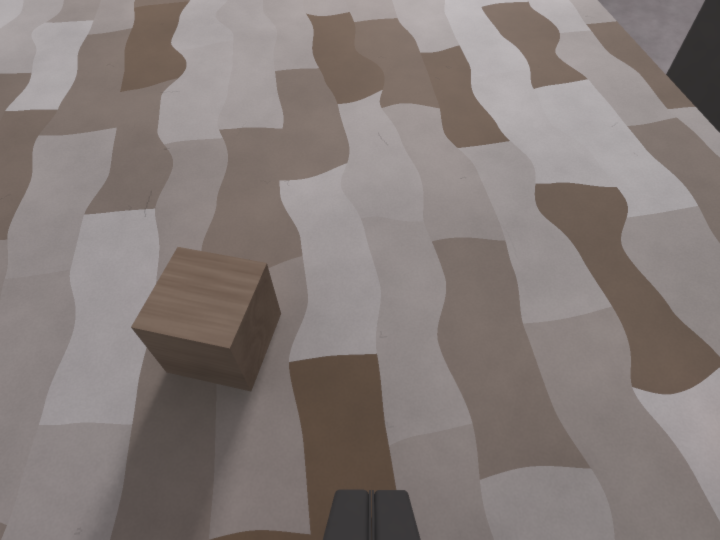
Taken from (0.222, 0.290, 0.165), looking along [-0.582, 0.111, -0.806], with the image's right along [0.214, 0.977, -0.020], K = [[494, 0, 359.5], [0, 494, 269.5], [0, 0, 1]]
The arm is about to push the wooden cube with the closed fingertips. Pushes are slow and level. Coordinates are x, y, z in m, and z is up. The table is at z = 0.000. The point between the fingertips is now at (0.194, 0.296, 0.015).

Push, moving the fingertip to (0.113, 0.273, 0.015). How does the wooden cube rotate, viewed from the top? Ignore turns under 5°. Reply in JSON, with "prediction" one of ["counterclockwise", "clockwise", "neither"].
{"prediction": "counterclockwise"}

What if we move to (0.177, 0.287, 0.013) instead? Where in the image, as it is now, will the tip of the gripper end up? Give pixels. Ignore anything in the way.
(328, 453)
